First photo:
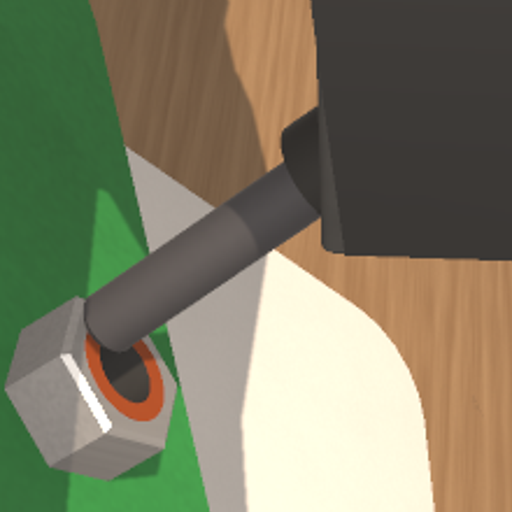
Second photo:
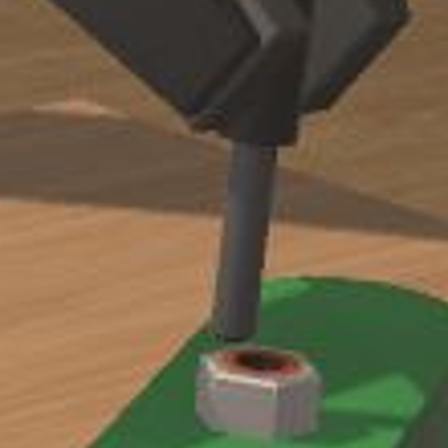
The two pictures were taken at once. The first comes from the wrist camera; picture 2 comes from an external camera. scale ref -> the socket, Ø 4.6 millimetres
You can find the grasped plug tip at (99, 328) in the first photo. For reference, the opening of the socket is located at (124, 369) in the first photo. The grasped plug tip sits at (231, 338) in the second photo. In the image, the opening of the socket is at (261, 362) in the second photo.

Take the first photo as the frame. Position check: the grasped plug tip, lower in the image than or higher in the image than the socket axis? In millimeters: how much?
3.0 mm higher

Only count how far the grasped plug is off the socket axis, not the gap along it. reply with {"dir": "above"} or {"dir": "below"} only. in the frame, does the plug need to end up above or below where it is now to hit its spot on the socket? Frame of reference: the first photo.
{"dir": "below"}

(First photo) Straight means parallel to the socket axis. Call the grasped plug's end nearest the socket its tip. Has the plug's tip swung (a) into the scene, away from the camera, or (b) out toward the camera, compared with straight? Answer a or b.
b

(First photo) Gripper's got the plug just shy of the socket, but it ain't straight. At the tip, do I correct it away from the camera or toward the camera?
Away

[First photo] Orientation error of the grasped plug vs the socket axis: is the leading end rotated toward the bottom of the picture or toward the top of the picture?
Down

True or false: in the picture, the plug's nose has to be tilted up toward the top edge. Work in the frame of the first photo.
True

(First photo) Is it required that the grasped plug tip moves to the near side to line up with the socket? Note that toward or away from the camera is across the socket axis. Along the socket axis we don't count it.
No

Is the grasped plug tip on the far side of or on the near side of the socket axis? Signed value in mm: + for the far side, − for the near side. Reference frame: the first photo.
-1.9
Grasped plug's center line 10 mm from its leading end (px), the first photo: (220, 245)
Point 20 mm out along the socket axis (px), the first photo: (373, 221)
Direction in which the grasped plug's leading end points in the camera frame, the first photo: [-0.77, 0.54, 0.34]
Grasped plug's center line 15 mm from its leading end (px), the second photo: (252, 170)
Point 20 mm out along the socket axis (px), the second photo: (283, 140)
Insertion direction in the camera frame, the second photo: [-0.09, 0.98, 0.18]
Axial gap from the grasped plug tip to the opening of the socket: 1.2 mm
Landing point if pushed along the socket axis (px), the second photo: (230, 351)
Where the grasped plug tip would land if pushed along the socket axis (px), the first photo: (85, 336)

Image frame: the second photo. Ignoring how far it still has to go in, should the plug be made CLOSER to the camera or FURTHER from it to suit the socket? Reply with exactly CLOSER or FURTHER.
CLOSER
